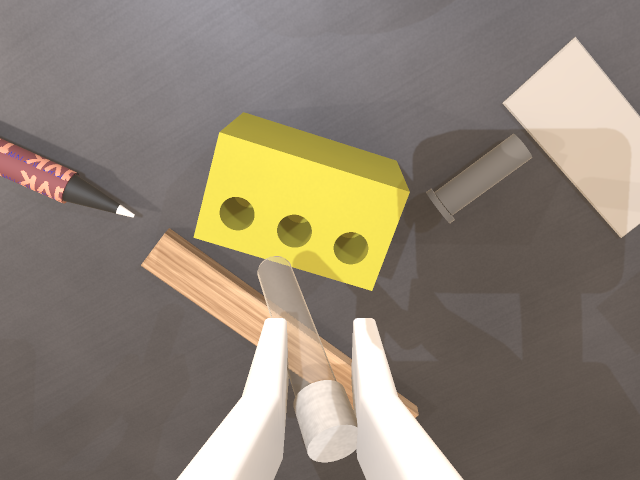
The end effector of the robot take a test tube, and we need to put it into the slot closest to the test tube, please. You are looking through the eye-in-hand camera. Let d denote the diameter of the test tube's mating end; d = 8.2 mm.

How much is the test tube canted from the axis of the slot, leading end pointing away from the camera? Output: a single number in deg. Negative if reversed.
-10
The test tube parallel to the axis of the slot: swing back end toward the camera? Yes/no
yes
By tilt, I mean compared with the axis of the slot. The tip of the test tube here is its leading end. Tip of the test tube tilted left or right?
Left
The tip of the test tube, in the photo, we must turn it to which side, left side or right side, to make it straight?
right
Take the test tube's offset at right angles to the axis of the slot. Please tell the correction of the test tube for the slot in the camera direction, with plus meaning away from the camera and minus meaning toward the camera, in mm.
-1 mm
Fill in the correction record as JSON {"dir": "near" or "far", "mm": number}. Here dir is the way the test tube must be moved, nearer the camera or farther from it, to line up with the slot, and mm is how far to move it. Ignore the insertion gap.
{"dir": "near", "mm": 1}
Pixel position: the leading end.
(273, 268)
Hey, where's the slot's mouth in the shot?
(294, 231)
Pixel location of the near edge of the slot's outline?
(298, 215)
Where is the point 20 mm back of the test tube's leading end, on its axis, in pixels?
(293, 326)
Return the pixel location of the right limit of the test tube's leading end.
(288, 269)
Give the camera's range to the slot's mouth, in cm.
15.7 cm
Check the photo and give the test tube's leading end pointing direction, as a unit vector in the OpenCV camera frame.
[-0.28, -0.56, 0.78]
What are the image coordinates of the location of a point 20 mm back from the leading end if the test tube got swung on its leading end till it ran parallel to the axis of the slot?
(262, 307)
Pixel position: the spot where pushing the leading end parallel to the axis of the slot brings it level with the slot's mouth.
(284, 231)
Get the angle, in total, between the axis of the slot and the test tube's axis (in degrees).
23 degrees
